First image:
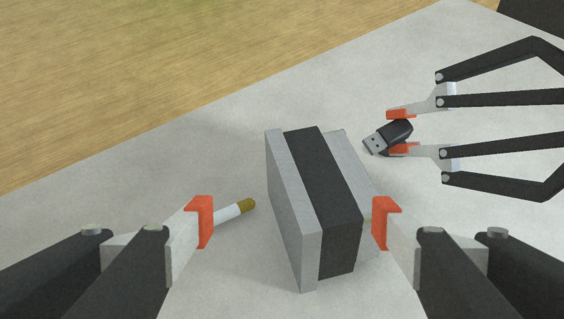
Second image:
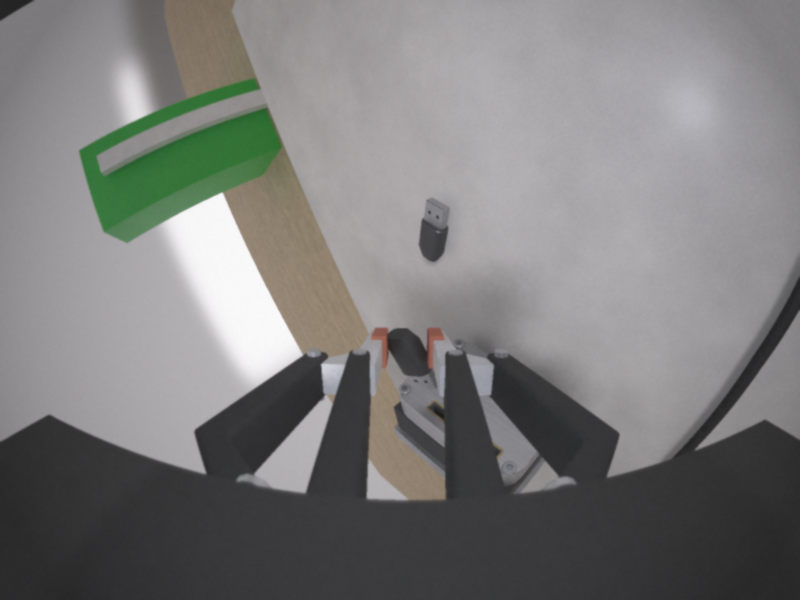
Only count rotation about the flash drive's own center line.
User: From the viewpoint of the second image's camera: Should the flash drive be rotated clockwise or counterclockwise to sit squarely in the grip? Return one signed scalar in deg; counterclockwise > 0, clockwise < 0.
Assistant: 24

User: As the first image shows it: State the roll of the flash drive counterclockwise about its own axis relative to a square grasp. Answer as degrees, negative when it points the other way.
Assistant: 24

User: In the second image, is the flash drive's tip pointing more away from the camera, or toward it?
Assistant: Away

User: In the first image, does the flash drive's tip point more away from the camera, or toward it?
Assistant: Toward
